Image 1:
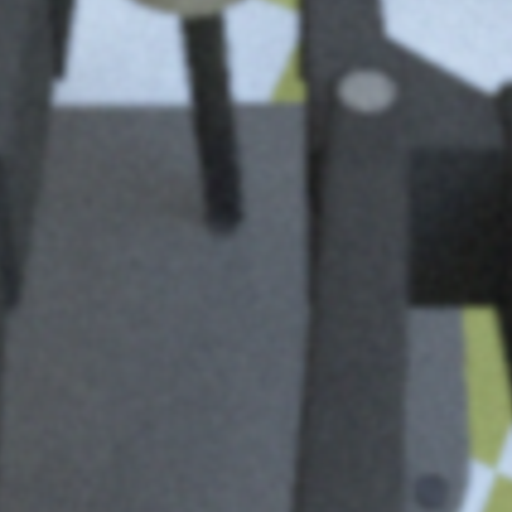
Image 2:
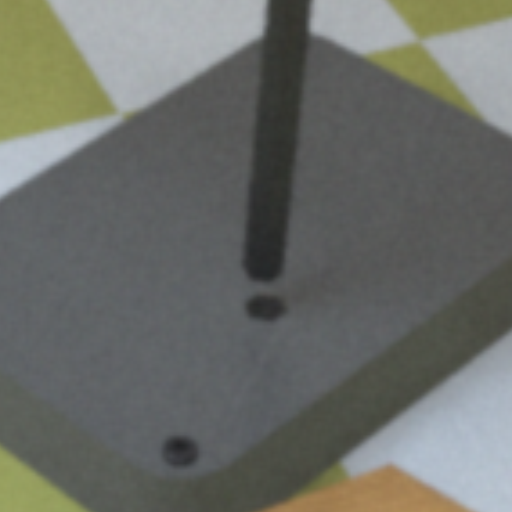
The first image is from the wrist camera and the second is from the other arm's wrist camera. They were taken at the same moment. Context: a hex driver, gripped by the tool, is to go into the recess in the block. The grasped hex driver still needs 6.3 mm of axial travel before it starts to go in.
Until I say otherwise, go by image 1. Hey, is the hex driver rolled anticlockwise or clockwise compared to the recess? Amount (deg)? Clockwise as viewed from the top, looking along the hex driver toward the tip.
0°
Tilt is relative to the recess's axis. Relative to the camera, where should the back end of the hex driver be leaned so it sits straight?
Toward the camera
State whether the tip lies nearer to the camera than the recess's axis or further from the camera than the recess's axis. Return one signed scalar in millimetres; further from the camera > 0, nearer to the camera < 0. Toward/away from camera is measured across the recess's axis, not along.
0
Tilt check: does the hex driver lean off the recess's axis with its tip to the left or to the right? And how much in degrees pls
Left, 1°
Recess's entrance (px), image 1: (223, 215)
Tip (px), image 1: (224, 204)
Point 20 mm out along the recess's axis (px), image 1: (215, 170)
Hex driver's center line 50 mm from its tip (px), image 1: (205, 45)
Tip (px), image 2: (262, 271)
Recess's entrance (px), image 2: (266, 306)
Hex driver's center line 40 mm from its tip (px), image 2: (285, 38)
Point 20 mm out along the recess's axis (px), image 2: (268, 191)
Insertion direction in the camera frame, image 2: [0.07, 0.79, 0.60]
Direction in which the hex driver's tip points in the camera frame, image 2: [0.02, 0.76, 0.65]
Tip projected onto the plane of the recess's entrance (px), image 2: (261, 306)
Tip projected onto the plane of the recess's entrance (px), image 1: (226, 217)
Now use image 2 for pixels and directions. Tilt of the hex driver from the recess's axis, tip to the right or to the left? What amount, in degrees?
Left, 3°
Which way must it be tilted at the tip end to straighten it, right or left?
right
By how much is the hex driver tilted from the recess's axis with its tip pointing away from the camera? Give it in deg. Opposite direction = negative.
+3
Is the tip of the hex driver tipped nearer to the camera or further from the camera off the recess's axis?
Further
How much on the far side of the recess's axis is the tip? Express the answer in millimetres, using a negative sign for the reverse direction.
0
